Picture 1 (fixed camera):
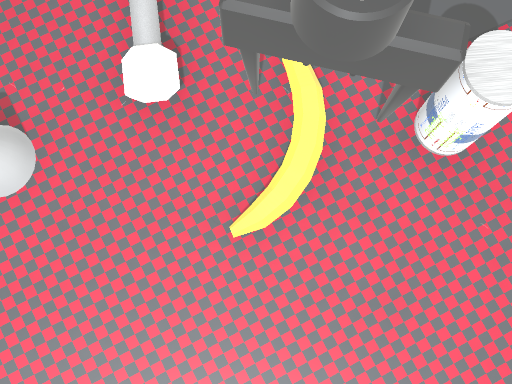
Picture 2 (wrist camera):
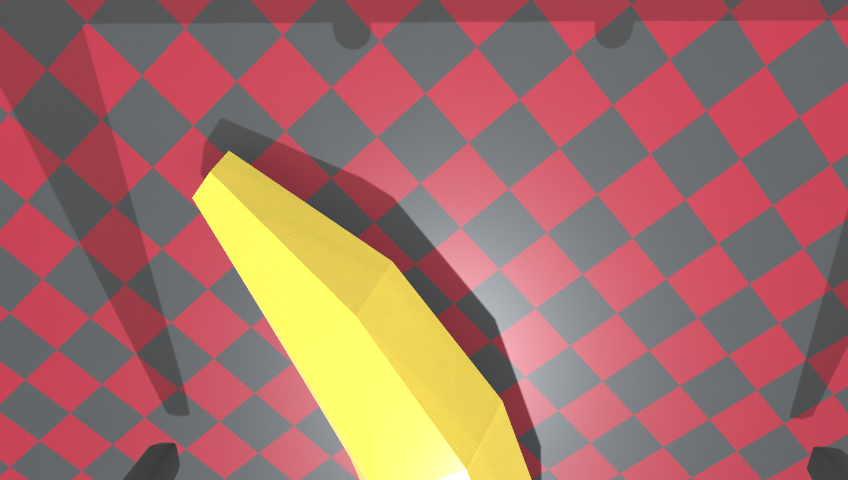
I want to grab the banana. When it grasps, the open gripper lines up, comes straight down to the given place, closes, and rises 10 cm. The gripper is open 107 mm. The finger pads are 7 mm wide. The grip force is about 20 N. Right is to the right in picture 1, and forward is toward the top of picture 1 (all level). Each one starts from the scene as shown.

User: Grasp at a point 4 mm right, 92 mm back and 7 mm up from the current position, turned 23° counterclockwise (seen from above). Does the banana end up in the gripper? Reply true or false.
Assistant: false

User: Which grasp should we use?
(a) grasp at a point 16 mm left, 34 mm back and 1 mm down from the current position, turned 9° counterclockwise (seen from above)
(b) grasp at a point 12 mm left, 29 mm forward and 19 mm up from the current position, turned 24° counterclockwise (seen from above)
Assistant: (a)

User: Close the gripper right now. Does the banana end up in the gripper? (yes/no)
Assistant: yes

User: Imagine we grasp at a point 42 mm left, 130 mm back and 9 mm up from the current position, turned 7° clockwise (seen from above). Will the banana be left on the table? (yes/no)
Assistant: yes
